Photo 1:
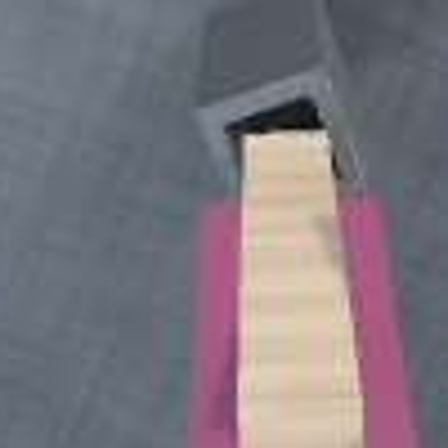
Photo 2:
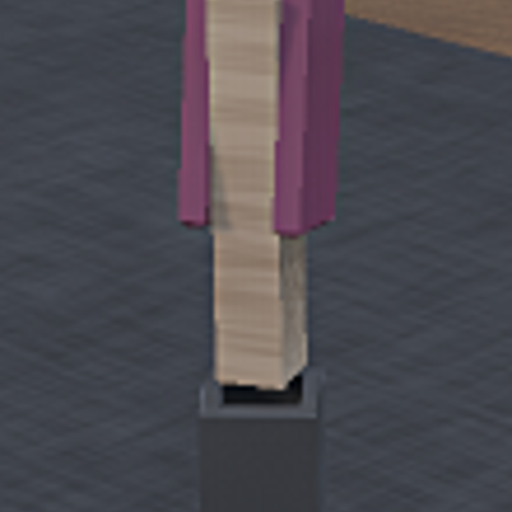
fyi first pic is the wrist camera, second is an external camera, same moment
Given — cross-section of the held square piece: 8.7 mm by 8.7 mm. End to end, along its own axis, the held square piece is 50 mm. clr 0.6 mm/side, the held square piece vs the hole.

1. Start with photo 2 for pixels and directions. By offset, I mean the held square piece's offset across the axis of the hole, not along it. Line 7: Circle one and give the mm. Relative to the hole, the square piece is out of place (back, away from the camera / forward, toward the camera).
Back, away from the camera, 2 mm
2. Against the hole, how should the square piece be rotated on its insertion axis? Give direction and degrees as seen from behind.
Anticlockwise 17°
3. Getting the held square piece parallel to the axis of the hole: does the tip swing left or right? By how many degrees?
0°
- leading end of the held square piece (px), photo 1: (287, 171)
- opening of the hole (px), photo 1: (282, 152)
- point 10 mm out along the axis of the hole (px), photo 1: (284, 192)
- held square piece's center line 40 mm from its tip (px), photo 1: (298, 384)
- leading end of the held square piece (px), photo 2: (262, 372)
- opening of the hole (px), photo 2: (261, 390)
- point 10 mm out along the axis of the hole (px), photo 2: (260, 315)
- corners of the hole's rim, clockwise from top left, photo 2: (225, 375), (303, 375), (299, 405), (219, 405)
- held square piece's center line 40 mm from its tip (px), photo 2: (255, 66)
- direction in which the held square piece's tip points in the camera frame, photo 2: [-0.01, 0.95, 0.31]
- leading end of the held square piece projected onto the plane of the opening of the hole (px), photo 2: (262, 385)
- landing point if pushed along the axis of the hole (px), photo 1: (287, 164)
